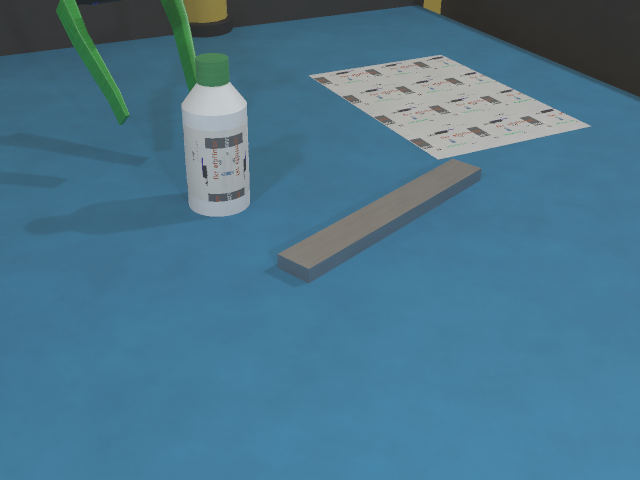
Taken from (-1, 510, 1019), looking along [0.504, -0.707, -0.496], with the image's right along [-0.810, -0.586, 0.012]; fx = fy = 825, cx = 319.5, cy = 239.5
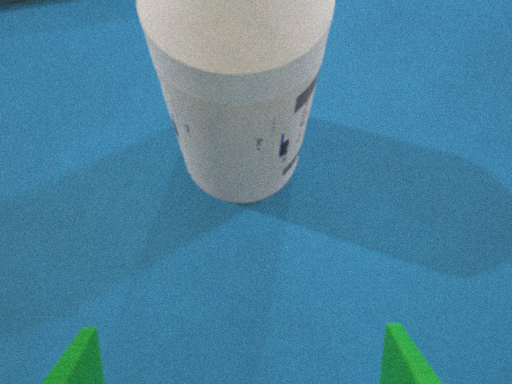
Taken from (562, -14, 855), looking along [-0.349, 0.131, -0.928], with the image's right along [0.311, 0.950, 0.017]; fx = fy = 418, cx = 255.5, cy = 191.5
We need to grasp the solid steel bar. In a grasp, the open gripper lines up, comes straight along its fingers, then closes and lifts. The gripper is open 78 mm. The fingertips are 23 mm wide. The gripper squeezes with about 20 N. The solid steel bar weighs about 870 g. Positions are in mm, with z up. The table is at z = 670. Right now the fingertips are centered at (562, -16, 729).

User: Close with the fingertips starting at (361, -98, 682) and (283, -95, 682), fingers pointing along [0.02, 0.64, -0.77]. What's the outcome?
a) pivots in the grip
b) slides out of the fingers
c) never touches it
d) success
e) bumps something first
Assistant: a
